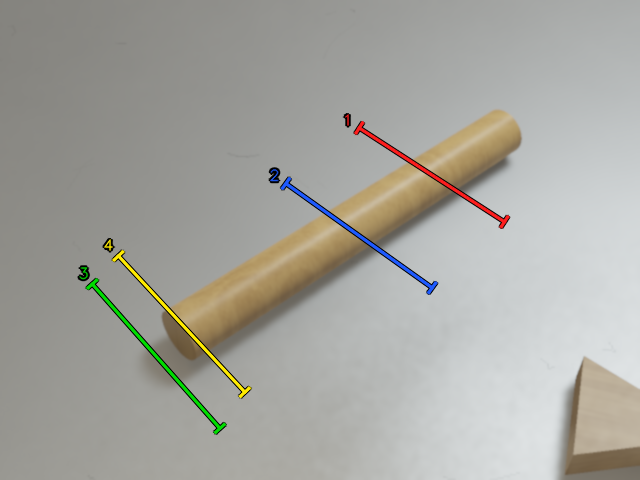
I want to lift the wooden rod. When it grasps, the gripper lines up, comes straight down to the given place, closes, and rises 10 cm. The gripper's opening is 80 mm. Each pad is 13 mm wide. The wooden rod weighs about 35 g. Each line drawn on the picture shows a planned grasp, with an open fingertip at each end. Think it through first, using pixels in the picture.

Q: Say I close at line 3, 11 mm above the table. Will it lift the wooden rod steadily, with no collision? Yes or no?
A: Open fingertips: [92, 284] and [219, 428]
Way in: clear.
Between the pads: nothing. They close 4 mm to the side of it.
Answer: No
